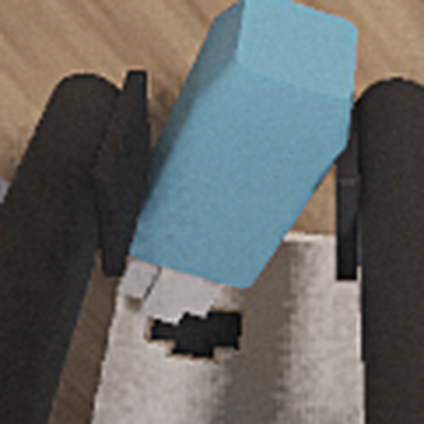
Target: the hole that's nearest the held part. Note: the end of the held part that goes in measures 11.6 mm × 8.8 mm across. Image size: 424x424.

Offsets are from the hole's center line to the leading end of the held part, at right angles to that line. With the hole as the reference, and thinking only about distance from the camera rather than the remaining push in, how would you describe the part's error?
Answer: Closer to the camera than the target
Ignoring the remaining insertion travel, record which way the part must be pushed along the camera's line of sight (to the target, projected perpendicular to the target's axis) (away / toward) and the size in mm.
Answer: Away, 3.0 mm
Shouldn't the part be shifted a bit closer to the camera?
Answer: No
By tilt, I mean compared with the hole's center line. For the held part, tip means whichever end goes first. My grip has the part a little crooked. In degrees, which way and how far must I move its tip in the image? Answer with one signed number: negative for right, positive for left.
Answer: -13°
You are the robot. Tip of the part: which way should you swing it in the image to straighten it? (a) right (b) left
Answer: a
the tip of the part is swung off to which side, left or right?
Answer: left
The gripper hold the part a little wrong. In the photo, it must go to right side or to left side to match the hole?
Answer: Right side
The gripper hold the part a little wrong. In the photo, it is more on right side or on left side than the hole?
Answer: Left side
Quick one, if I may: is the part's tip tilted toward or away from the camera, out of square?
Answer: Away
